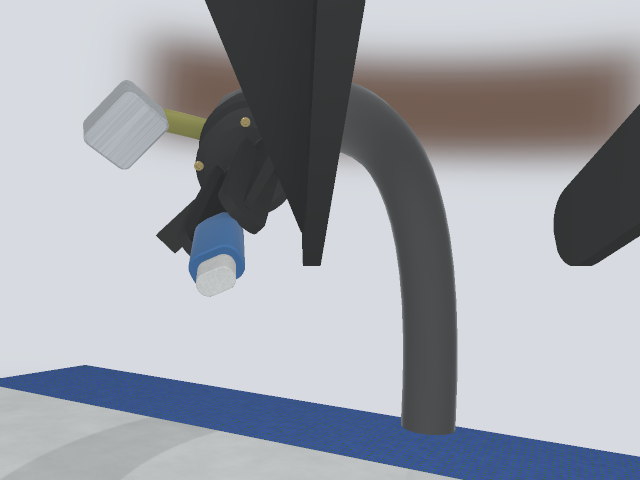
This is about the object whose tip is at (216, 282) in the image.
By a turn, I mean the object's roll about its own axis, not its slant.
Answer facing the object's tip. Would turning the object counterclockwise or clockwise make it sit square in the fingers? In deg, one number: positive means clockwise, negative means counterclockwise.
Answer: -20
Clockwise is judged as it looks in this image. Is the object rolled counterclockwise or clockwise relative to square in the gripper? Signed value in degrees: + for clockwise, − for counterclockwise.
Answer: +20
